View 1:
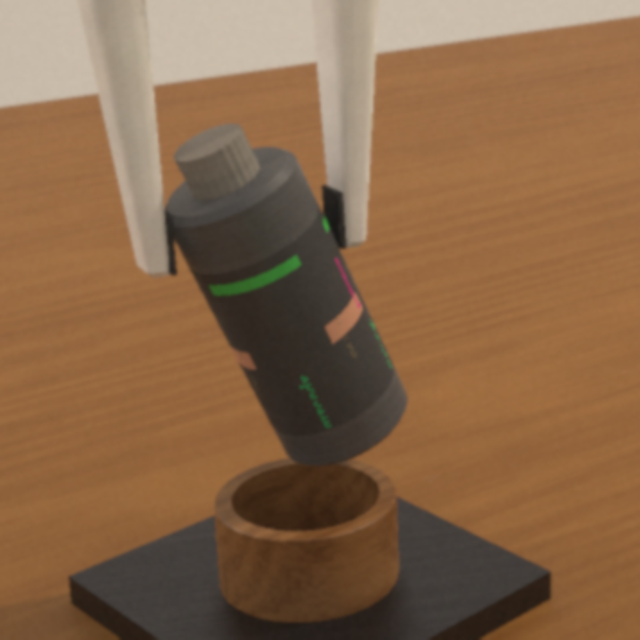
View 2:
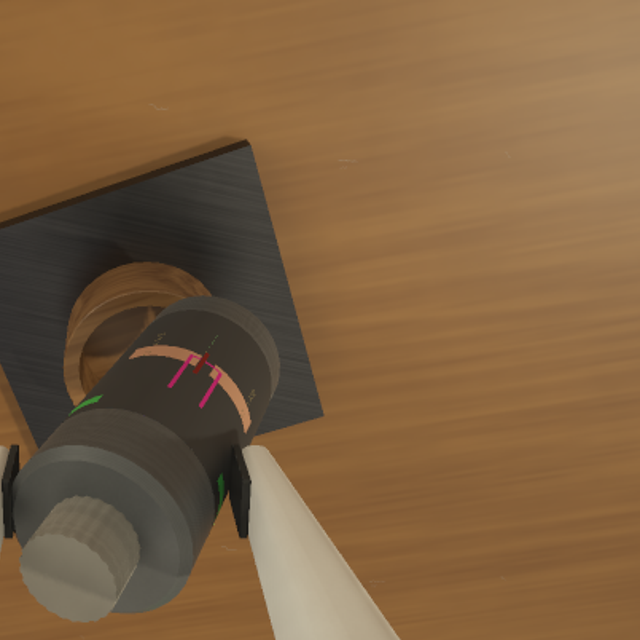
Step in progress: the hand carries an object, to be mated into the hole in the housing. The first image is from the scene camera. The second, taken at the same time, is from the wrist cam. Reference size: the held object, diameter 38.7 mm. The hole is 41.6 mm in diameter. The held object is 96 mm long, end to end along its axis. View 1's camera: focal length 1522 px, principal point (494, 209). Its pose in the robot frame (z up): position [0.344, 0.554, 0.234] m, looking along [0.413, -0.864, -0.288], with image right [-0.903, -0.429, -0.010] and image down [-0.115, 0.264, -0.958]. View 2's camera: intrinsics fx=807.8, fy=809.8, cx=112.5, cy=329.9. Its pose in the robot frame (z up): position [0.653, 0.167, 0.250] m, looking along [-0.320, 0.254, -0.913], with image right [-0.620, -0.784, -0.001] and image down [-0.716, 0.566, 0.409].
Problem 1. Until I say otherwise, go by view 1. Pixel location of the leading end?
(348, 426)

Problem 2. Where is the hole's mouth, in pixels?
(305, 495)

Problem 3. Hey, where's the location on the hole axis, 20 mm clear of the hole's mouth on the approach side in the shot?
(302, 430)

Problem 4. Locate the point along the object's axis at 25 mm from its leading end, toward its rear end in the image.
(314, 357)

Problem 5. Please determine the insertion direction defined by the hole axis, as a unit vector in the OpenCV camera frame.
[0.01, 0.96, 0.29]

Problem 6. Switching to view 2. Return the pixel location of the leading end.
(212, 358)

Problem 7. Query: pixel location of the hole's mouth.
(148, 370)

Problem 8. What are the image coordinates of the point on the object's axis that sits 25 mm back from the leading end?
(185, 398)

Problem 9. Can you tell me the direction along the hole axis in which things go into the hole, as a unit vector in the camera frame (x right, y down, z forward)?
[0.00, -0.41, 0.91]

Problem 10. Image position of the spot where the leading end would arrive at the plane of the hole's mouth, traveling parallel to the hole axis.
(207, 338)

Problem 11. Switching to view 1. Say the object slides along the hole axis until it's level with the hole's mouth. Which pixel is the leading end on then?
(349, 467)

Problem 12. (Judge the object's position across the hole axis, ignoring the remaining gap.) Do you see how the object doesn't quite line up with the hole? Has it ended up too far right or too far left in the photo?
It's ended up too far right.

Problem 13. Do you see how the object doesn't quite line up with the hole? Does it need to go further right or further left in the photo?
It needs to go further left.

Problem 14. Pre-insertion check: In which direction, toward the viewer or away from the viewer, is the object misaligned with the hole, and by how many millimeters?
Away from the viewer, 15.6 mm

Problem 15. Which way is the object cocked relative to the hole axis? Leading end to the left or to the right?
Right

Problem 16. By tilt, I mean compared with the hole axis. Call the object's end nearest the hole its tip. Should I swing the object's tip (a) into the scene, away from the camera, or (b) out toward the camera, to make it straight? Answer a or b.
b

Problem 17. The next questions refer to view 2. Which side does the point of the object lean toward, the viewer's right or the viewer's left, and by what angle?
The viewer's right, 22°

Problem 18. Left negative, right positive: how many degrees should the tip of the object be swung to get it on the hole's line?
-22°
